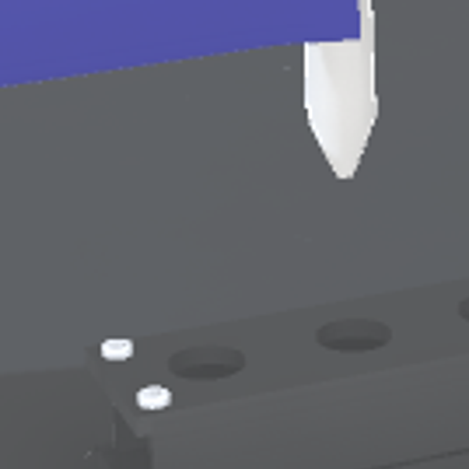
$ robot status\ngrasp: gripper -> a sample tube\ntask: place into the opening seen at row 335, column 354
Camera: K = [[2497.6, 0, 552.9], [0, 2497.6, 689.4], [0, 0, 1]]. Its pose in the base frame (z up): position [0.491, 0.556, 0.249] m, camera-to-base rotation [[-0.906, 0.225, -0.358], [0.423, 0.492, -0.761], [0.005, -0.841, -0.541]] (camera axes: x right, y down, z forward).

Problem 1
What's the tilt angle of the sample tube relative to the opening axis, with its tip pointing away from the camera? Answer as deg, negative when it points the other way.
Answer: -3
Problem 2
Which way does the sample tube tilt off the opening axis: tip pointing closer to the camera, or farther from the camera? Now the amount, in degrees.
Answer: closer, 3 degrees
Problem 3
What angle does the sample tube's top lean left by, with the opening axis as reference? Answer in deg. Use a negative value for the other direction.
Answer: 0
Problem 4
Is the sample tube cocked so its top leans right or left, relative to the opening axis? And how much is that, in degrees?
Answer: 0 degrees
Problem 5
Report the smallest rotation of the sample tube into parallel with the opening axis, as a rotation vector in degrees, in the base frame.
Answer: [-3, 1, 0]
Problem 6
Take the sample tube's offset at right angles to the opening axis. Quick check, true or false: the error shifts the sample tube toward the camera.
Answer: True
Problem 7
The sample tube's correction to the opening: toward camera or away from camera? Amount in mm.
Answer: Away from camera, 16 mm.
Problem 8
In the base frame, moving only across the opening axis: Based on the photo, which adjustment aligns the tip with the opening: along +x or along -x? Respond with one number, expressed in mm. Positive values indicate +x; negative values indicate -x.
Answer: -6
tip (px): (344, 175)
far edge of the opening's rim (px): (353, 318)
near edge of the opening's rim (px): (354, 351)
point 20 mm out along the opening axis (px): (350, 245)
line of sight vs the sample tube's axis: 72 degrees
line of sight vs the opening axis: 65 degrees
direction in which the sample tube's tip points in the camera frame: [0.00, 0.87, 0.49]
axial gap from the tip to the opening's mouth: 41 mm
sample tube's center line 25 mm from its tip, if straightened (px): (339, 49)
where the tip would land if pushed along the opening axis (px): (352, 368)
